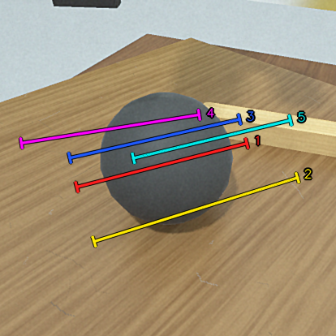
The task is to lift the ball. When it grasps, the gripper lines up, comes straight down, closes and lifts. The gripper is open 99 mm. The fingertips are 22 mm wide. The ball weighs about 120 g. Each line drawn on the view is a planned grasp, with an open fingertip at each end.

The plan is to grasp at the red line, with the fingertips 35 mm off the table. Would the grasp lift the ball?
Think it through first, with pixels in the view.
Open fingertips: [76, 187] and [246, 143]
Way in: clear.
The fingers overlap it by 37 mm from their tips.
Width at the pads: 71 mm
Once gripped, the pads press on it head-on.
Weight: about 120 g
Center of mass: [168, 159], 2 mm horizontally from the middle of where it's gripped
The pads can hold that.
Answer: Yes.
